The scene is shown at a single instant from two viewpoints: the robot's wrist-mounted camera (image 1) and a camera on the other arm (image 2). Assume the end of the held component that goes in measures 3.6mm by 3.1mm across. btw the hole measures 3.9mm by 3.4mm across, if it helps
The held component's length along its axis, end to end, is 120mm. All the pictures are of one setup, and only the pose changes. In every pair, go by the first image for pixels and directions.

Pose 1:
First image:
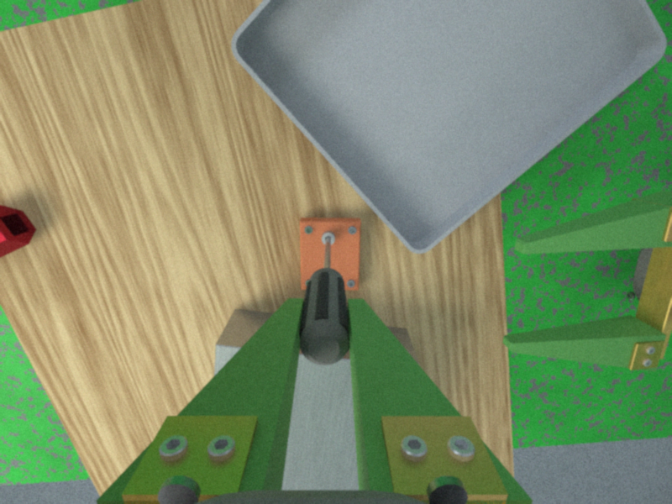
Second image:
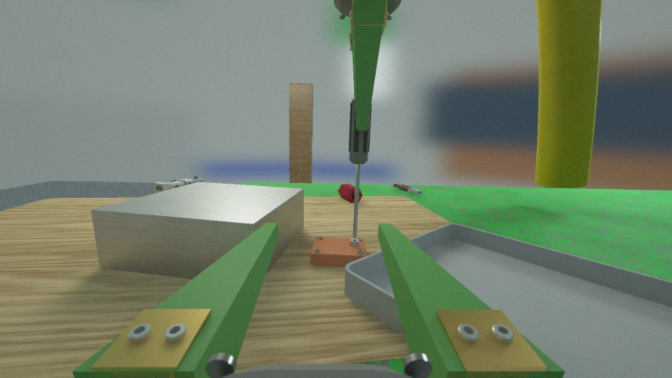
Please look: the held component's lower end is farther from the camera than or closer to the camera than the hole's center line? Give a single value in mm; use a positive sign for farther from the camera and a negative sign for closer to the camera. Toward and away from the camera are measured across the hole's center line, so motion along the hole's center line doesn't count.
0.0

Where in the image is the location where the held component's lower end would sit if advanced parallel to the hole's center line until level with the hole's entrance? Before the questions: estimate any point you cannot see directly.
(328, 239)

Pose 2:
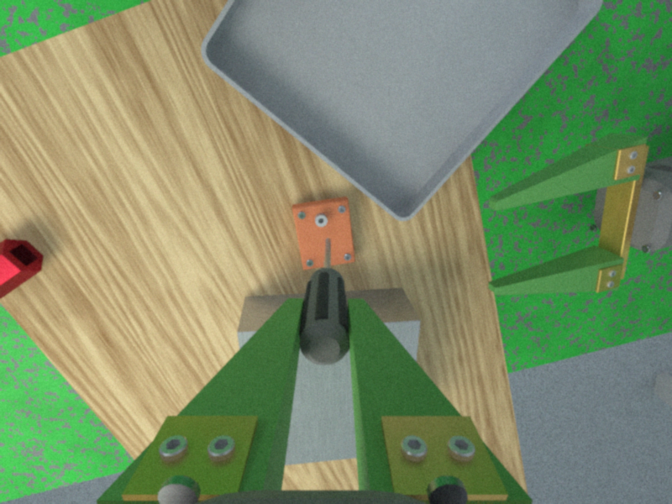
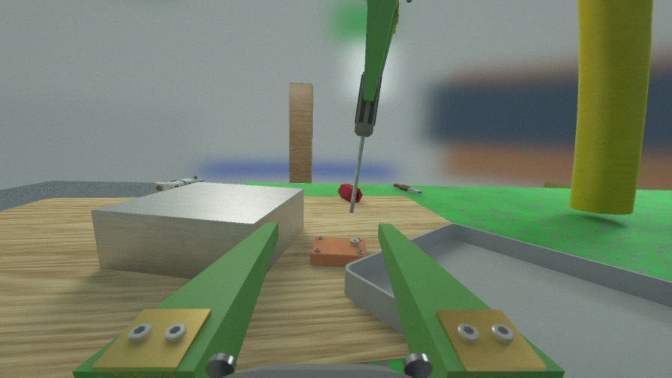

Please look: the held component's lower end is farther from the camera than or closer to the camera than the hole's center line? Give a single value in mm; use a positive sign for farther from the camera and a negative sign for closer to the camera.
4.2

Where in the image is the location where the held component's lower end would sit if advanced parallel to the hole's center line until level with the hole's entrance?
(324, 226)

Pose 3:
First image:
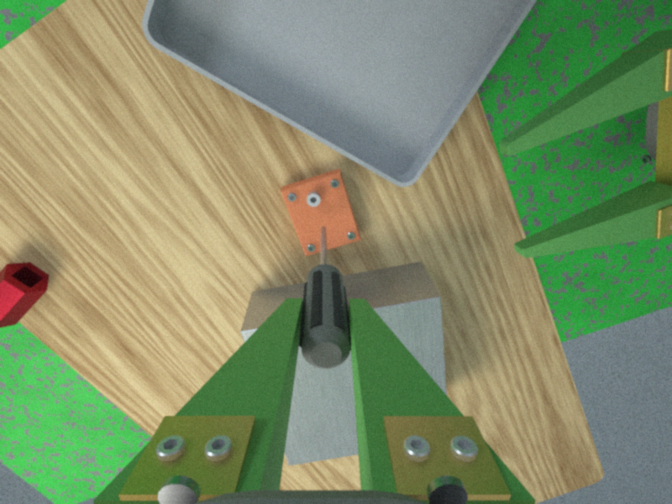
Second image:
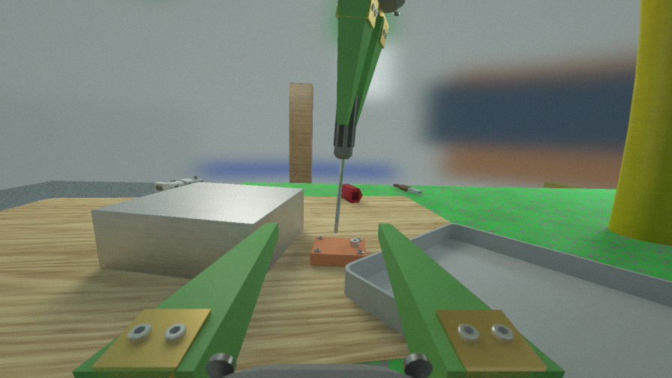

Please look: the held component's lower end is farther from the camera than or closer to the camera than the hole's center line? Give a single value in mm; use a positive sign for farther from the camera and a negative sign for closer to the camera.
16.0

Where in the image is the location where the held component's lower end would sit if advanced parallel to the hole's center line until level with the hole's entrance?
(323, 224)

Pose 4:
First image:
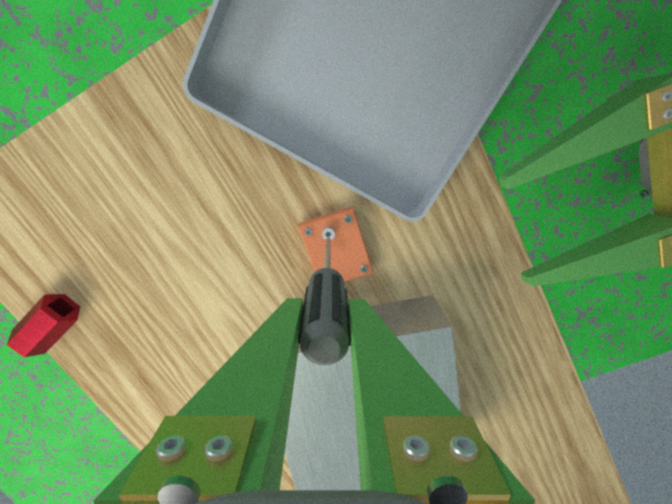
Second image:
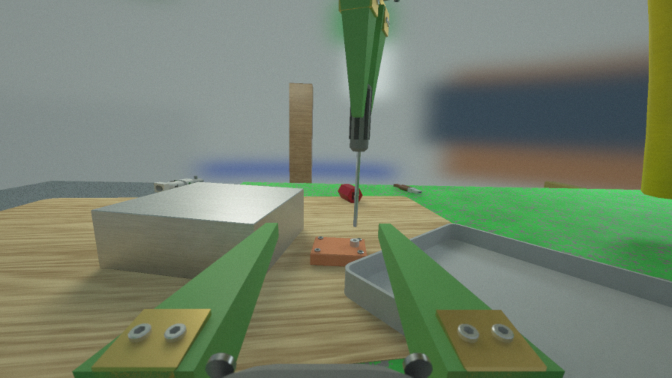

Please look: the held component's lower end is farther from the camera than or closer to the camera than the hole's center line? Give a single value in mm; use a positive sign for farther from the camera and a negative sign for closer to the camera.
0.1

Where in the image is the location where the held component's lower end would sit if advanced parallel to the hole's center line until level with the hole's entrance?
(328, 234)

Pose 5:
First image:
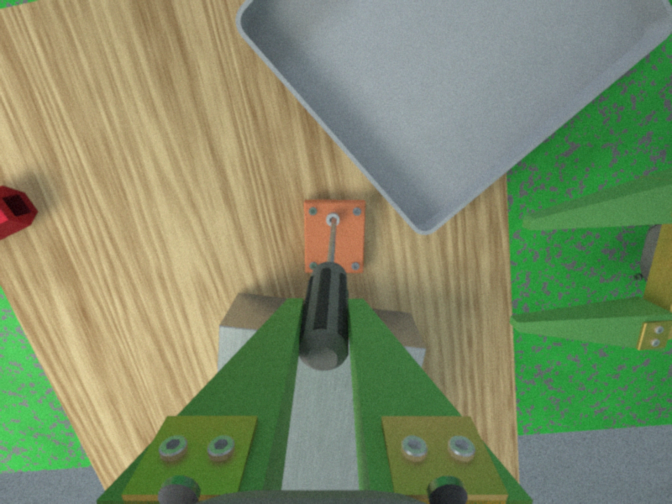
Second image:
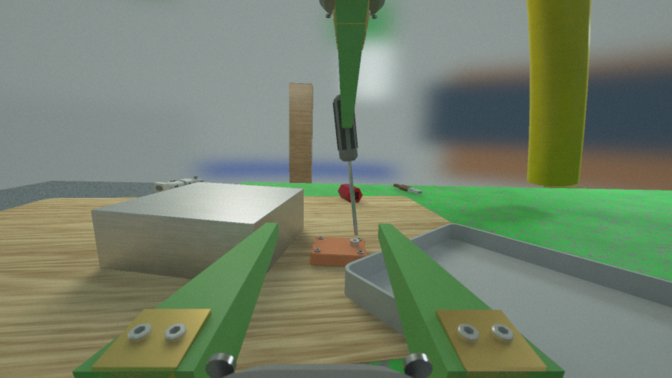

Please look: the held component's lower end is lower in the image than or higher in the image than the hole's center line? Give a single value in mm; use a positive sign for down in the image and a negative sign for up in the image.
-1.3

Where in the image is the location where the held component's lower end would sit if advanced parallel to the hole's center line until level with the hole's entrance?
(334, 218)

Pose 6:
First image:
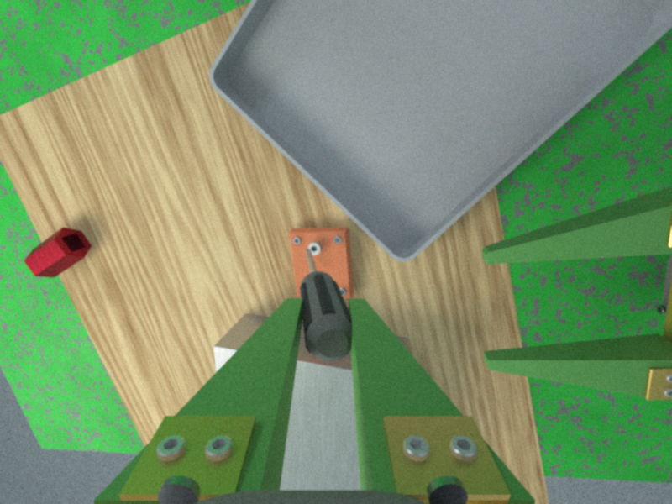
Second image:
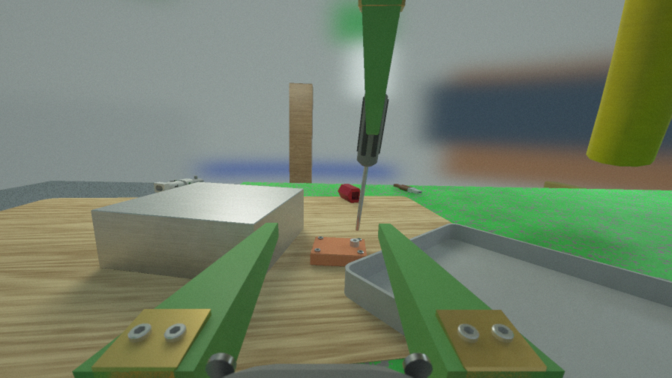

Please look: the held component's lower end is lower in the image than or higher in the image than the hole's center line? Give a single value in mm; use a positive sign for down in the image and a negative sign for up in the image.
-1.8

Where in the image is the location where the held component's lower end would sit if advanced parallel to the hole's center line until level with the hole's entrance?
(312, 246)
